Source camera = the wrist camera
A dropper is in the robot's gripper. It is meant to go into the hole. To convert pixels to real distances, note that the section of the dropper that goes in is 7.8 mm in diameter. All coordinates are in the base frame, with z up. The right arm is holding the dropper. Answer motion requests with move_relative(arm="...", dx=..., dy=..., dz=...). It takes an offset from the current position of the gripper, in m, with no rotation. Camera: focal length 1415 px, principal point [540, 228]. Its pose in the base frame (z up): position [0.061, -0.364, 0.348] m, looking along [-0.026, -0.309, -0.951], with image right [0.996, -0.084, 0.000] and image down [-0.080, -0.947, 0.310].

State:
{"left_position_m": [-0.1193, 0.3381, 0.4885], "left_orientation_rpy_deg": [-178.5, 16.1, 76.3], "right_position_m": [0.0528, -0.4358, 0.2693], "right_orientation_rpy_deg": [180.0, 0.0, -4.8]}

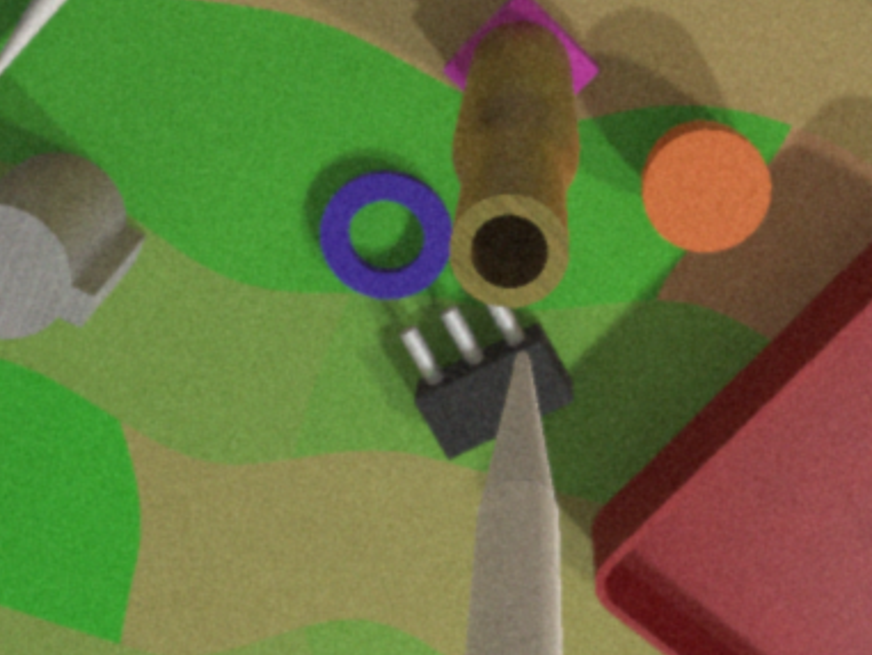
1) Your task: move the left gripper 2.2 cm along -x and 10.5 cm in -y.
move_relative(arm="left", dx=-0.0220, dy=-0.1050, dz=0.0000)

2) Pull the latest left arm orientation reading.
[-178.5, 16.1, 76.3]

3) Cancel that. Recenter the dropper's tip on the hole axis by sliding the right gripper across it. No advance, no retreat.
move_relative(arm="right", dx=-0.0024, dy=0.0017, dz=0.0000)
